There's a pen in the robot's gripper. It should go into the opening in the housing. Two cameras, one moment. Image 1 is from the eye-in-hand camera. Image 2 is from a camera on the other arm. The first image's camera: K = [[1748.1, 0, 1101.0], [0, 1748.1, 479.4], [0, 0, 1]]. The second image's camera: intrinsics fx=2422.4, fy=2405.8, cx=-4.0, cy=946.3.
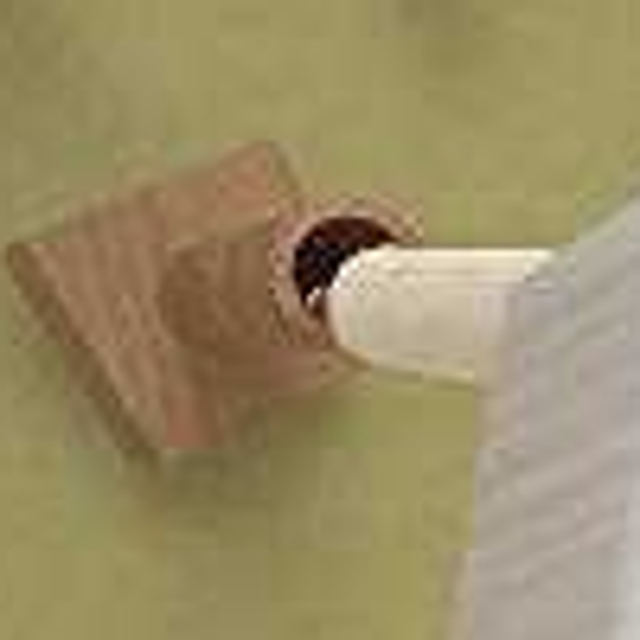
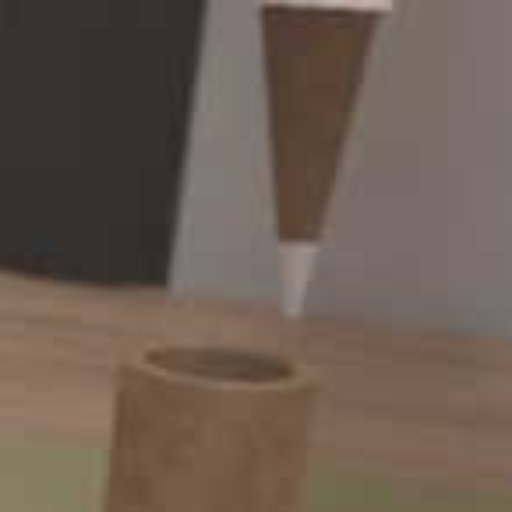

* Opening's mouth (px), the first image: (352, 273)
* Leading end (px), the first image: (313, 299)
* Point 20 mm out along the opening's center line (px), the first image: (413, 260)
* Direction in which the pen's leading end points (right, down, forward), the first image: [-0.65, -0.11, 0.76]
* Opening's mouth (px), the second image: (220, 364)
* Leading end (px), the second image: (290, 317)
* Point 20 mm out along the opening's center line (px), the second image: (258, 72)
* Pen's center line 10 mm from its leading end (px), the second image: (304, 172)
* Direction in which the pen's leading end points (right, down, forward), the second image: [-0.05, 0.93, 0.37]
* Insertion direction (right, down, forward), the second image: [-0.09, 0.89, 0.44]
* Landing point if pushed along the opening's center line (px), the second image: (283, 365)
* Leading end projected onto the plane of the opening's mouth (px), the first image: (304, 301)
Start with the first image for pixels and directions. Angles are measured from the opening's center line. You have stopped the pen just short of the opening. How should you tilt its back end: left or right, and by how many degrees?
Left, 3°
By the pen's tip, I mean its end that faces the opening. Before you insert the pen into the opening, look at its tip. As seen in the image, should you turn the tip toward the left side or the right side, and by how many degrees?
The right side, 3 degrees
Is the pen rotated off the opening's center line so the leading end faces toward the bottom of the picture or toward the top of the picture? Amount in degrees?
4° up
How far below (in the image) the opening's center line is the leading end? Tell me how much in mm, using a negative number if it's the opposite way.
2.8
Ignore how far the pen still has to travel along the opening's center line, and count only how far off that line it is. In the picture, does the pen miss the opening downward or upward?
It misses downward in the picture.
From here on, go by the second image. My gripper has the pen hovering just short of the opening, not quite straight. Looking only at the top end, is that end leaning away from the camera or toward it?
Away from the camera.
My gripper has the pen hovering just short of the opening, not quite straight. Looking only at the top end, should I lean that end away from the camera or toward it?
Toward the camera.
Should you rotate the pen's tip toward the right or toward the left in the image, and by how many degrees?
Toward the left, 3°
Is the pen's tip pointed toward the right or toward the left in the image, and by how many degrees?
Toward the right, 3°
